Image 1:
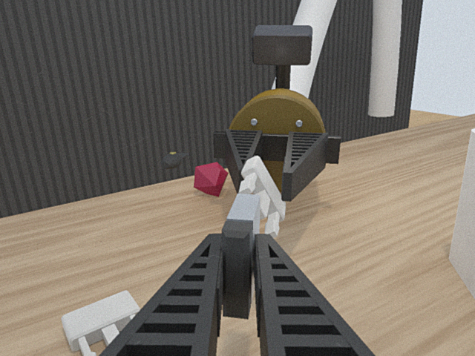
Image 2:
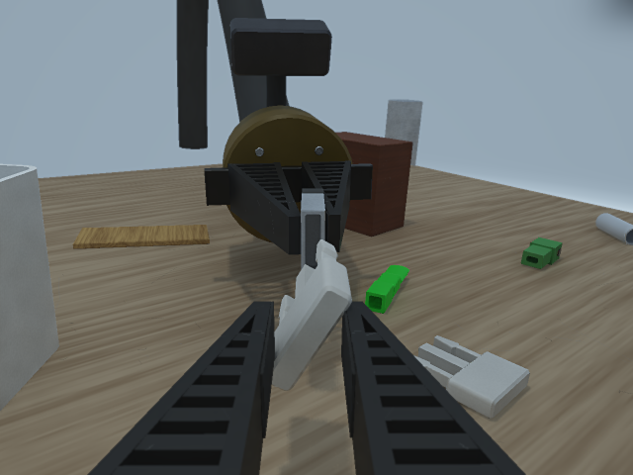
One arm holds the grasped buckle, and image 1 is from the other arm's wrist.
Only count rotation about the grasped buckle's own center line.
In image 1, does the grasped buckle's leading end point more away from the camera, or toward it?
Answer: toward
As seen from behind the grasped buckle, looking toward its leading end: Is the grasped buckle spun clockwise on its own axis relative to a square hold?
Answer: yes
